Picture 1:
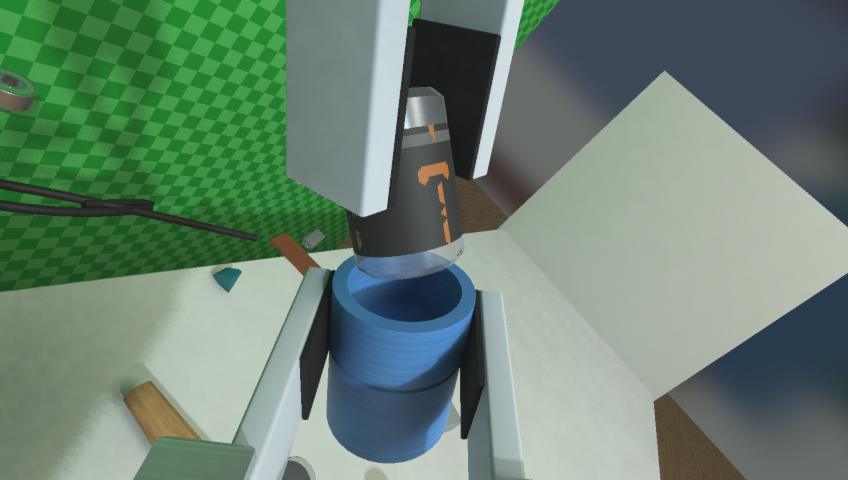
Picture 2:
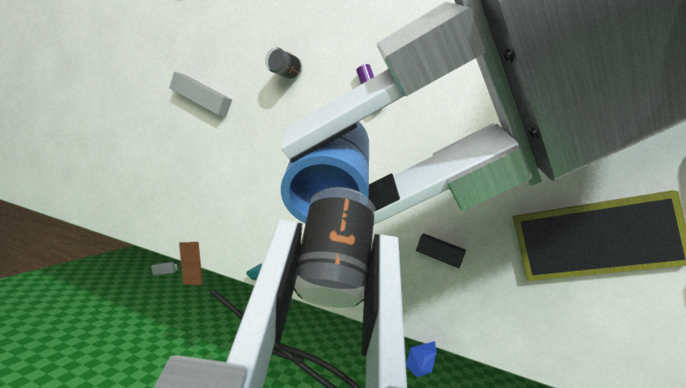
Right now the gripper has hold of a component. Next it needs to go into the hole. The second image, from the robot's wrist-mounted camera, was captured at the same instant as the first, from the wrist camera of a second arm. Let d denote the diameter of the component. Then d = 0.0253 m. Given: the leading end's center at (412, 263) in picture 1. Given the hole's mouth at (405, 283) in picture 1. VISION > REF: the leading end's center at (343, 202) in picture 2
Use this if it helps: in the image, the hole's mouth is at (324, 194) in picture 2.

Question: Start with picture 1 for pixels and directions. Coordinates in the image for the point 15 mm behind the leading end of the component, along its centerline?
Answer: (401, 200)
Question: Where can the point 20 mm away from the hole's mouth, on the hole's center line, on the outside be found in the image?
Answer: (414, 218)
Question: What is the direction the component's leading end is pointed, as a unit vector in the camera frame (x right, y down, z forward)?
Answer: [0.15, 0.96, 0.21]
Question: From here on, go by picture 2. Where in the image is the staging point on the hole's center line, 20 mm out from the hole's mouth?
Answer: (318, 224)
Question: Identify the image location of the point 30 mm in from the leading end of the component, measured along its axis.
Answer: (331, 275)
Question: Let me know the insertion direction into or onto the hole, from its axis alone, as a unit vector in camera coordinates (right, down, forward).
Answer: [0.05, -0.55, 0.83]
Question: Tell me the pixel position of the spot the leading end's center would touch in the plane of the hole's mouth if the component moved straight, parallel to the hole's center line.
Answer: (345, 183)
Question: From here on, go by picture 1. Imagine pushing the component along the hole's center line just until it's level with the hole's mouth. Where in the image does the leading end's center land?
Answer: (405, 310)
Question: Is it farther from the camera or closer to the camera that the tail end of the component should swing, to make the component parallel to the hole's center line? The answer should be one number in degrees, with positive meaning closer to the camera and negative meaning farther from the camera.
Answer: 16
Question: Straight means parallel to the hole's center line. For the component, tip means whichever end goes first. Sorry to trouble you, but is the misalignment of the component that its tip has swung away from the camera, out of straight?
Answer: No
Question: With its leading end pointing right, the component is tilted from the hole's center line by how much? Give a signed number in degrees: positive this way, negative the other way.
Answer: 17
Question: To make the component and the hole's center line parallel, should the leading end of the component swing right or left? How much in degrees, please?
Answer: Left, 17 deg
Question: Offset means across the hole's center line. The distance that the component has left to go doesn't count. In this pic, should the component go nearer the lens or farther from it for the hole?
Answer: Farther
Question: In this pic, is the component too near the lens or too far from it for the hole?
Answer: Too near
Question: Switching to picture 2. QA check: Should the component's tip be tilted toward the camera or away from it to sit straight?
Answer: The tip should be tilted 23° away from the camera.
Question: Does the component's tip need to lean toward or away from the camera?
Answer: It needs to lean away from the camera.
